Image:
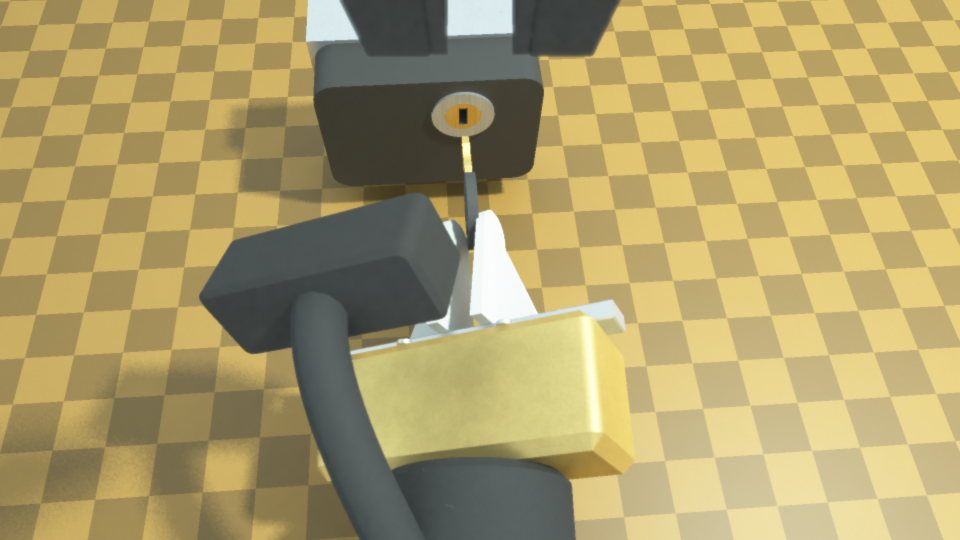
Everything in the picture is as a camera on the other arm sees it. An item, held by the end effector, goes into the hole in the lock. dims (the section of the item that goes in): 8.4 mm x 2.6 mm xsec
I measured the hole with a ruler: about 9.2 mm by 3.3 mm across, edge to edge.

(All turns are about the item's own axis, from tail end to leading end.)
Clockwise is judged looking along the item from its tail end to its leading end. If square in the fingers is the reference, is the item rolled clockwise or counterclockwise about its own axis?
Clockwise
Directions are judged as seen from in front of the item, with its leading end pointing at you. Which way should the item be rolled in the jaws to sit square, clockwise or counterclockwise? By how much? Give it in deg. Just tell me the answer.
Clockwise, 26.3°
